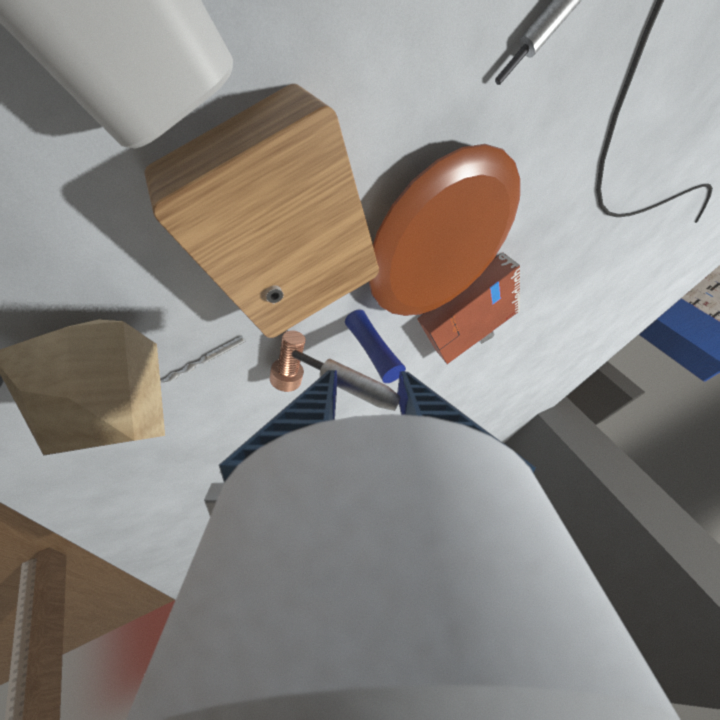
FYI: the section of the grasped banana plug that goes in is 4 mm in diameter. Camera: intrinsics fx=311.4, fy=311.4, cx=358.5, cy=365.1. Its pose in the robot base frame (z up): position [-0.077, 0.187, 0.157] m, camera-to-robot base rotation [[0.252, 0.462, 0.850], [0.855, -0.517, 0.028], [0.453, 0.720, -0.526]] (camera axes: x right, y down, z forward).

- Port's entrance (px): (275, 296)
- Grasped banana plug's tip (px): (293, 352)
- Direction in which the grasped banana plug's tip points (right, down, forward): [-0.88, -0.41, 0.25]
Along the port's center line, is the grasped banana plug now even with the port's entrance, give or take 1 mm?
No
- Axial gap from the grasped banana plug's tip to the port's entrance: 28.6 mm
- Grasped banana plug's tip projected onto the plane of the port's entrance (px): (274, 314)
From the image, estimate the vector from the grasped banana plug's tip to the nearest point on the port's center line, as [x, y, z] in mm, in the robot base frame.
[-10.0, 5.9, 0.0]
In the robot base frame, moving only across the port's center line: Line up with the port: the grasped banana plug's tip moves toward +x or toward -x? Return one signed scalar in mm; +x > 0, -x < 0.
-10.0
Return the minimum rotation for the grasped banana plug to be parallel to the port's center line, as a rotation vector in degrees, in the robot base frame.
[32, -12, 0]
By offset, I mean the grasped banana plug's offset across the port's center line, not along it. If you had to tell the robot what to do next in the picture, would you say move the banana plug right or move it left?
I'd say move it right.
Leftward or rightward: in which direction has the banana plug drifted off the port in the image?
Leftward
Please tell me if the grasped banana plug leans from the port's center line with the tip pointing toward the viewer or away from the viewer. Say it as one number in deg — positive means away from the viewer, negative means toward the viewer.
-8
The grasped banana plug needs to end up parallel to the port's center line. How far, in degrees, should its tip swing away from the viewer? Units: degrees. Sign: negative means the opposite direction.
8
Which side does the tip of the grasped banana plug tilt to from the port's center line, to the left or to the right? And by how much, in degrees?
Left, 34°
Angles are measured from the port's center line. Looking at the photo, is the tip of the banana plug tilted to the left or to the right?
To the left.
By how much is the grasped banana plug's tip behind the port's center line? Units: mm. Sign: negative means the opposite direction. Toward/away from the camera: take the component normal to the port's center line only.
10.8
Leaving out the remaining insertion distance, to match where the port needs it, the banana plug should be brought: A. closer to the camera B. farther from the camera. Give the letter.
A
